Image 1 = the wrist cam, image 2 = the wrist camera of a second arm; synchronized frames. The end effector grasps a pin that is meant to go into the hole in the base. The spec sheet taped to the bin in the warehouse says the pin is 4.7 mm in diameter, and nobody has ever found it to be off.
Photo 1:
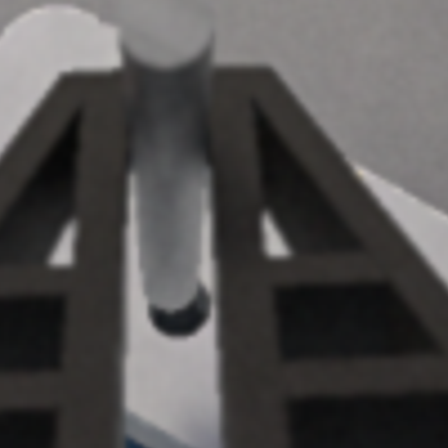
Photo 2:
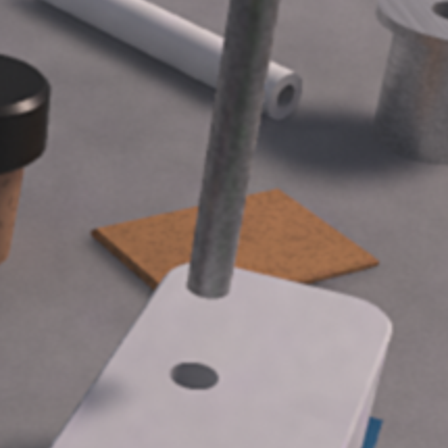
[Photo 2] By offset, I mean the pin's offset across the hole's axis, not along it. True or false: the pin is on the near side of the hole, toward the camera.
False

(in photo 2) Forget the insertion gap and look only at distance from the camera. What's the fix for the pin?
Move it toward the camera.

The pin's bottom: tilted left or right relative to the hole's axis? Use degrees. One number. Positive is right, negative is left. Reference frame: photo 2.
0
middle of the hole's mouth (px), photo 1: [179, 305]
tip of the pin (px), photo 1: [170, 281]
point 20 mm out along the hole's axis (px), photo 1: [179, 262]
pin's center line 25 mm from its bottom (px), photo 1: [169, 217]
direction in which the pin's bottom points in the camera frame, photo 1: [-0.08, 0.39, 0.92]
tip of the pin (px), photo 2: [208, 287]
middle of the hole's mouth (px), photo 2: [194, 375]
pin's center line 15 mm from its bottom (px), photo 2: [229, 157]
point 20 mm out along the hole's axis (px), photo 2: [220, 214]
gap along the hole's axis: 10.9 mm
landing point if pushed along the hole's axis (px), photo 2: [194, 372]
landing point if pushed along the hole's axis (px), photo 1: [170, 303]
